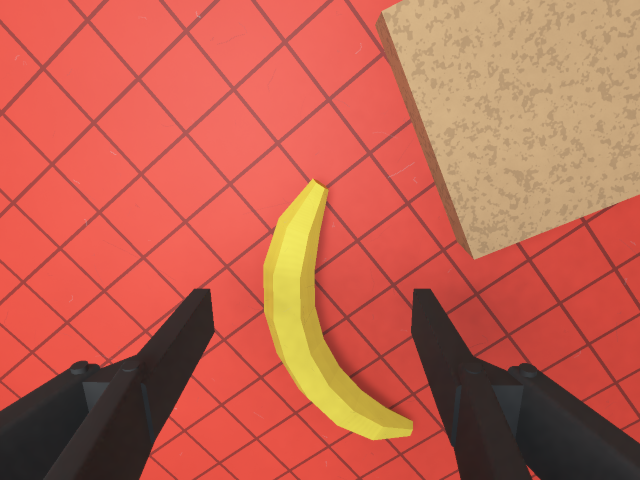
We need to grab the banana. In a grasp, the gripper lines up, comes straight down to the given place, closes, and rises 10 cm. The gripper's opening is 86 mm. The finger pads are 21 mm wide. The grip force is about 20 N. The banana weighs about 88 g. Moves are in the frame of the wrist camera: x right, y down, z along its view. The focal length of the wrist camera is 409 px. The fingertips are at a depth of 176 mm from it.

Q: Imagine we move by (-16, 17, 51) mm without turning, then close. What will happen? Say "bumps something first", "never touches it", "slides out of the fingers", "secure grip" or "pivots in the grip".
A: never touches it

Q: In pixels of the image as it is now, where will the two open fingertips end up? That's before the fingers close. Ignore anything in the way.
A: (208, 326) and (362, 326)

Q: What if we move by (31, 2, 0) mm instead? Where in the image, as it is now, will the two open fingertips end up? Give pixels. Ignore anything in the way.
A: (284, 315) and (484, 315)

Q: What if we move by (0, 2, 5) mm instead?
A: (215, 313) and (409, 313)
